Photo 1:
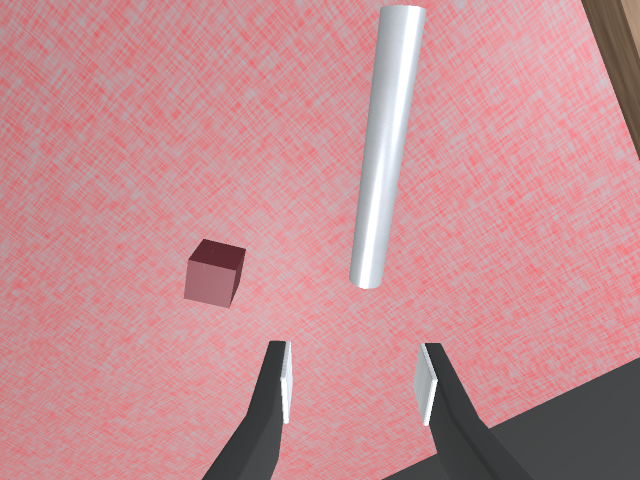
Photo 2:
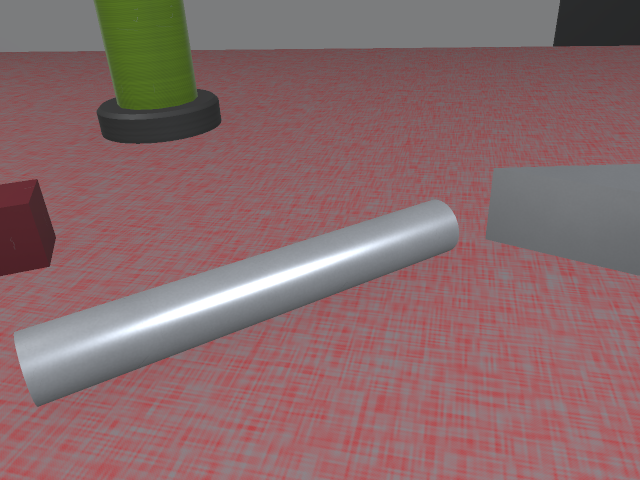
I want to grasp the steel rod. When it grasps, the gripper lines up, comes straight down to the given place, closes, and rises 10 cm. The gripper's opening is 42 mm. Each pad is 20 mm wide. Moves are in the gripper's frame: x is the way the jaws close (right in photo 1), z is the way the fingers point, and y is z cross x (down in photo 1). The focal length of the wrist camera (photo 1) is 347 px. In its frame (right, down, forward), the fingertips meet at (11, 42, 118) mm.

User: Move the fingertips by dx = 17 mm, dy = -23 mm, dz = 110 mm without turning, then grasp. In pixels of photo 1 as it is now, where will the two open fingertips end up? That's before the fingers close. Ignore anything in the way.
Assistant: (335, 196) and (406, 196)

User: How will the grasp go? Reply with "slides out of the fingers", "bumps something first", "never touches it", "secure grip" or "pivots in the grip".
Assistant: secure grip
